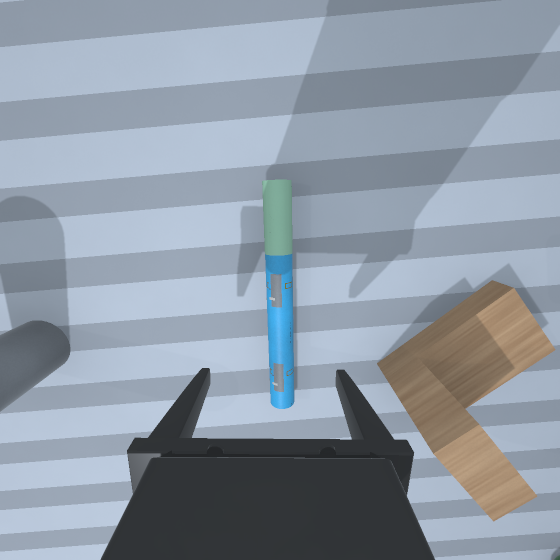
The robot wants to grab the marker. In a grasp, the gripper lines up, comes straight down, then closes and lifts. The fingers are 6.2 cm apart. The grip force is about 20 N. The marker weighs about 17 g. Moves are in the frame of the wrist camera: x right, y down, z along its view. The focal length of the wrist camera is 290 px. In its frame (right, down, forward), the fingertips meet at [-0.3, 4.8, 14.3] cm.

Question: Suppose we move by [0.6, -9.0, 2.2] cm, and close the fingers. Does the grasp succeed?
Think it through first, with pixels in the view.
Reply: Open fingertips: [231, 204] and [339, 206]
Their height above the table: 0.5 cm
Way in: clear.
The fingers overlap it by 1.1 cm from their tips.
Width at the pads: 1.5 cm
Once gripped, the pads press on it head-on.
Weight: about 17 g
Center of mass: [279, 301], 5.7 cm horizontally from the middle of where it's gripped
The pads can hold that.
Answer: Yes
